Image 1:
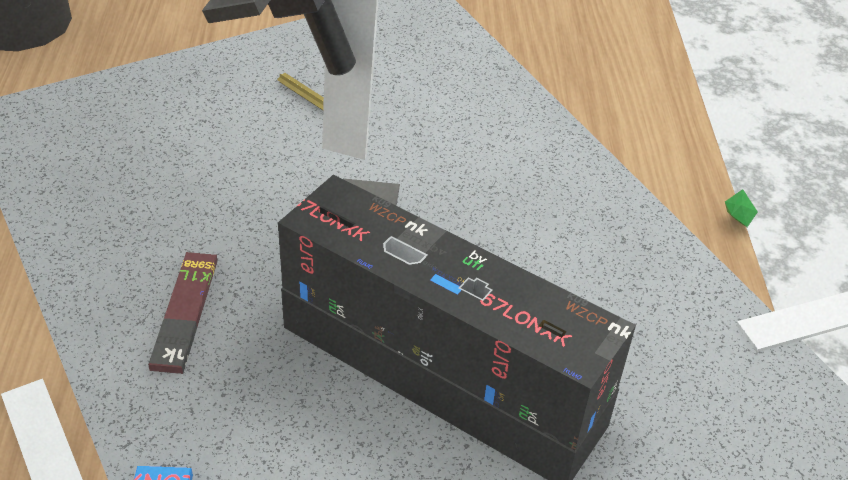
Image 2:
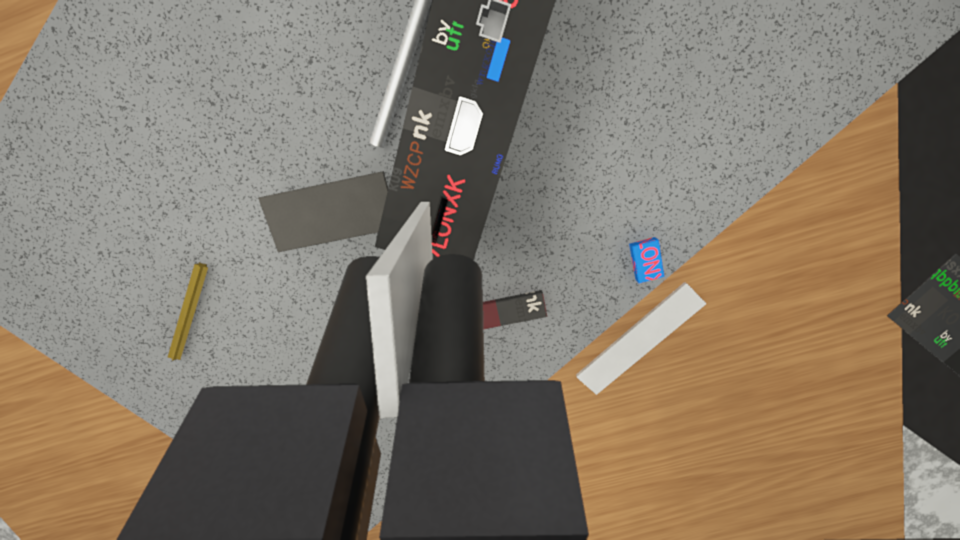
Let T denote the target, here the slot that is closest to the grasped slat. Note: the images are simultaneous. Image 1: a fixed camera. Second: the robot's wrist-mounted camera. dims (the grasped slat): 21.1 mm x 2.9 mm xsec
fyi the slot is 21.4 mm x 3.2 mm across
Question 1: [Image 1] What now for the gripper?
Tilt the grasped slat's rear end 2.6° to the left and 4.3° further from the camera, pivoting on its leading end. Turn it 18.3° clockwise, as seen from its rear end. Move the grasped slat 5 mm to the left and 2 mm further from the camera. Then push it straight in.
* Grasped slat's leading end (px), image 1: [344, 152]
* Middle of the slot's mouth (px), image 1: [334, 216]
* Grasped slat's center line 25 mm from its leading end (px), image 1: [346, 113]
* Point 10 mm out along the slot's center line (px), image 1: [334, 201]
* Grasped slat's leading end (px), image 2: [426, 232]
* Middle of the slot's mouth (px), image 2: [438, 221]
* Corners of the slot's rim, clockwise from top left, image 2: [441, 197], [448, 199], [435, 244], [428, 242]
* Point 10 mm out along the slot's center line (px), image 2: [436, 226]
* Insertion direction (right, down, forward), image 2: [0.01, -0.33, 0.95]
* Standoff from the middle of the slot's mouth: 43 mm
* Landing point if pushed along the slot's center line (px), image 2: [437, 209]
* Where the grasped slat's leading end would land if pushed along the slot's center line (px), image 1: [345, 218]
